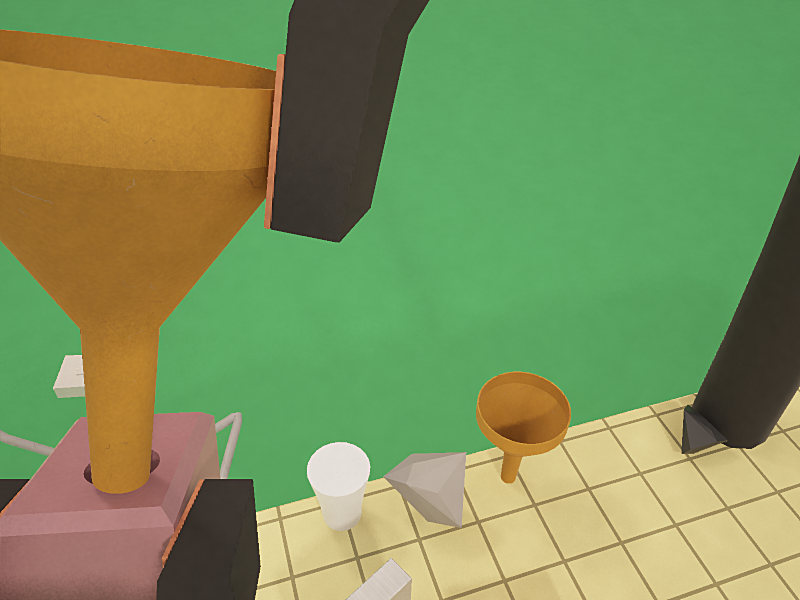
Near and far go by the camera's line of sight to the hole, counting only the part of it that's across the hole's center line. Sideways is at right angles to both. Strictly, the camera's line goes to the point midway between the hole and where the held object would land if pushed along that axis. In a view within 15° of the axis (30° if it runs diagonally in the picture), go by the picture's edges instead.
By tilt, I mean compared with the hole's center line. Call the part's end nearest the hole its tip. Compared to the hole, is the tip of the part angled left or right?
Left.
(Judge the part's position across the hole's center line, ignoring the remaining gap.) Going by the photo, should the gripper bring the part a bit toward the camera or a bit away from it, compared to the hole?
A bit away from the camera, 5.5 mm.
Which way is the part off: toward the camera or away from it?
Toward the camera, 5.5 mm.
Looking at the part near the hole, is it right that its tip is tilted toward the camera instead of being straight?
No
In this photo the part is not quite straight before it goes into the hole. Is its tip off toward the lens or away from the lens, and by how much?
Away from the lens, 8°
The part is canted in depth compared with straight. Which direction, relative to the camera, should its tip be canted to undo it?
Toward the camera
